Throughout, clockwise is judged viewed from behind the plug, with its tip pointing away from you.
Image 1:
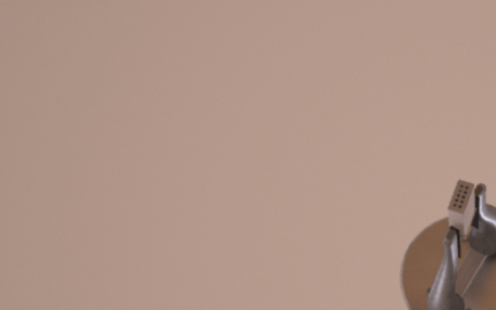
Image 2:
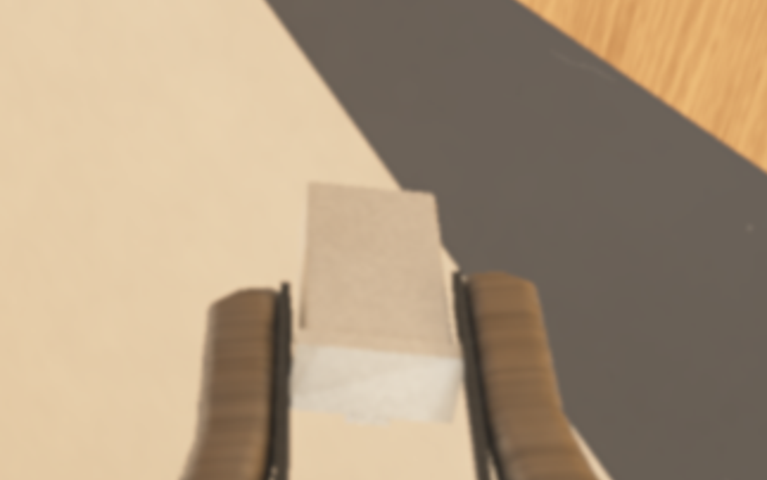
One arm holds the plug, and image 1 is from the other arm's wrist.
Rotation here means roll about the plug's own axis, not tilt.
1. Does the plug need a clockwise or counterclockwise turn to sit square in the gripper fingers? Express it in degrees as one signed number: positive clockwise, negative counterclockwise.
-11
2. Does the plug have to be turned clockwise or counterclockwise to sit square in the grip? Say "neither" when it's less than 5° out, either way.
Counterclockwise
